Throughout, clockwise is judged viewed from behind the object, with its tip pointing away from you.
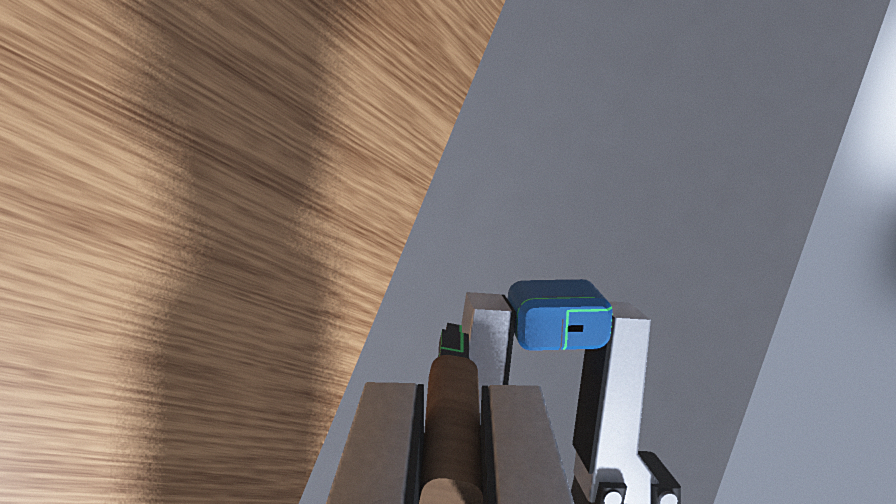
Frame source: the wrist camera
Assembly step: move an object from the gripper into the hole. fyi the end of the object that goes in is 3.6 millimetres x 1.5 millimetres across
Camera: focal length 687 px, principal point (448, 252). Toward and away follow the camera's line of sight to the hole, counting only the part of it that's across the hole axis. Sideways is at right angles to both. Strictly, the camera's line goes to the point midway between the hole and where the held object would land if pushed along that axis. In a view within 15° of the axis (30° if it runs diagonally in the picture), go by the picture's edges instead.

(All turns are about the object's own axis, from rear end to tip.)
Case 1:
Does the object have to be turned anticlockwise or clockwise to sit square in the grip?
anticlockwise
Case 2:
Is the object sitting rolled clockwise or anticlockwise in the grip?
clockwise
